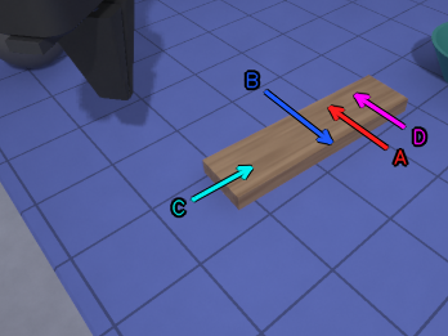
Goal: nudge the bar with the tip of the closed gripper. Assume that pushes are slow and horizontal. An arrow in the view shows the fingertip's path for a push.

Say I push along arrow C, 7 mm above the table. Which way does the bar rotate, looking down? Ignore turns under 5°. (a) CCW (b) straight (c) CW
b
